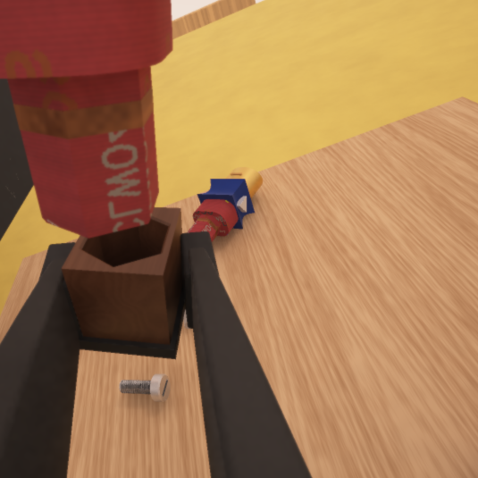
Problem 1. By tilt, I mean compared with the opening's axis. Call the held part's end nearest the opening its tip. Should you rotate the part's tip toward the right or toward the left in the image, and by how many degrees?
Toward the right, 2°
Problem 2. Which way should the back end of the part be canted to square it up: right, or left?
It should be canted left.
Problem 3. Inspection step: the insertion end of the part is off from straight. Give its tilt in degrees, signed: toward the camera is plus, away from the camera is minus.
7°
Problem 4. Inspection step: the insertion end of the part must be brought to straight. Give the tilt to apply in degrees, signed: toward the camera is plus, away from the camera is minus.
-7°
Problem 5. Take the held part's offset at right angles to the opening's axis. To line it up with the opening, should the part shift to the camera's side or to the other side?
the other side
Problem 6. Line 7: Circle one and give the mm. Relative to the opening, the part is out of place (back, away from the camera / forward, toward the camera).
Forward, toward the camera, 20.8 mm
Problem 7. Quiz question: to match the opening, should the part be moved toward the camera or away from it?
Away from it
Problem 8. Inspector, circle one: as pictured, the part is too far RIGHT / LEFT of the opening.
Left
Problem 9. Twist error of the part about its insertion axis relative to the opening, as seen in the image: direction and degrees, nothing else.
counterclockwise 4°
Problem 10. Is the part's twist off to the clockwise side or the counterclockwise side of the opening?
counterclockwise
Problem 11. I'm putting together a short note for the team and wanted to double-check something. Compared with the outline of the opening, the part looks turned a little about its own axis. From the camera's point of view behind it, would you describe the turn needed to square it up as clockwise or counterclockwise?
Clockwise
